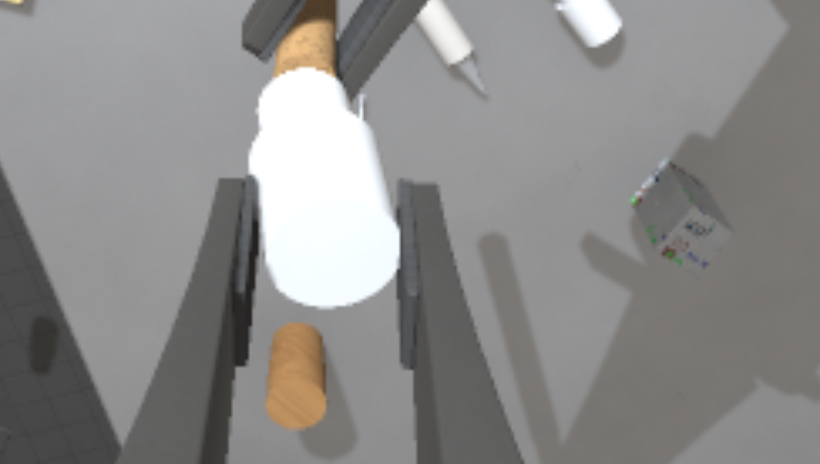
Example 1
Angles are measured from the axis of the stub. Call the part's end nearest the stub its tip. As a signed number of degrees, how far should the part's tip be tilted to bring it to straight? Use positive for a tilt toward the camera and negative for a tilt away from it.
-3°
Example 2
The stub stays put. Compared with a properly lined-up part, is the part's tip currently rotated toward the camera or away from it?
The tip is rotated 3° toward the camera.
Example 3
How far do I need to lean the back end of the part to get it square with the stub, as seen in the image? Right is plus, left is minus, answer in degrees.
-8°
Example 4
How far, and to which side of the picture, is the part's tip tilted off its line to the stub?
8° to the left
